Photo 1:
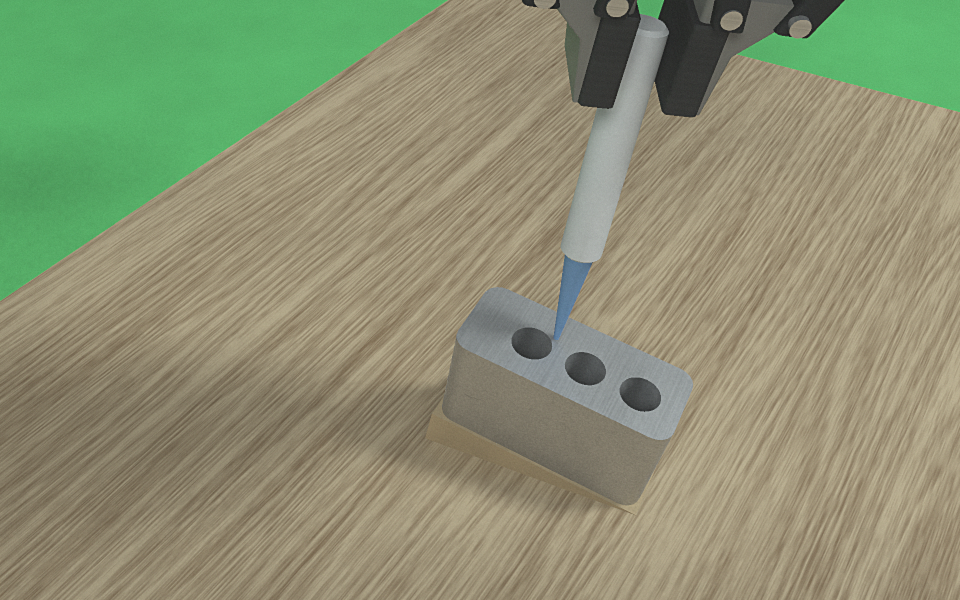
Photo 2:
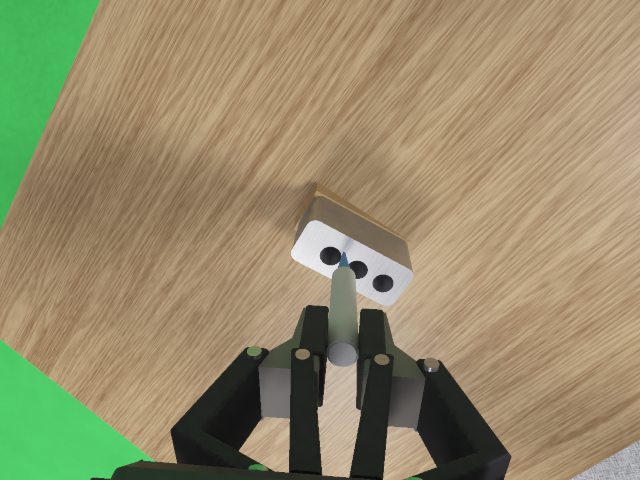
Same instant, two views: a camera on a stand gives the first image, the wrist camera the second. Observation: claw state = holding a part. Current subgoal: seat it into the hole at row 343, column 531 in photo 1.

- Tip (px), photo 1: [556, 338]
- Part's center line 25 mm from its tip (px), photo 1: [575, 270]
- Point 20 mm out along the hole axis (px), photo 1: [545, 296]
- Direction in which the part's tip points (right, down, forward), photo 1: [-0.16, 0.77, 0.62]
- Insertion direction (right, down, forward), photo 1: [-0.15, 0.67, 0.73]
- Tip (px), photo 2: [344, 253]
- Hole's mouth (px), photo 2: [330, 256]
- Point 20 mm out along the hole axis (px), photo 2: [328, 275]
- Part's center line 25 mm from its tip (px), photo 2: [343, 271]
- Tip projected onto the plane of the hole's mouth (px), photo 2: [344, 253]
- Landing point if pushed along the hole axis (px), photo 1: [555, 338]

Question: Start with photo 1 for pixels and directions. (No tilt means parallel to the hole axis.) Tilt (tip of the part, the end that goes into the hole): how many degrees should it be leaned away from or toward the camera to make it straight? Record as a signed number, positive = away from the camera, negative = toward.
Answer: 8.2°

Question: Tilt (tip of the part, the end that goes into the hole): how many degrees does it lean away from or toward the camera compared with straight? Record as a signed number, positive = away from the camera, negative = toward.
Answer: -8.2°

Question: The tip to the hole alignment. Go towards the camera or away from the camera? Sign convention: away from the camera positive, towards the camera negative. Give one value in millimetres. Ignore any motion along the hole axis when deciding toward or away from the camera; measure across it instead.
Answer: -4

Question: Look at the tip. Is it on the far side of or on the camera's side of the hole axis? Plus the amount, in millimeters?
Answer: 4 mm to the far side

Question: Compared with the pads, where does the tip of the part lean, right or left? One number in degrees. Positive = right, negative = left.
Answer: -1.2
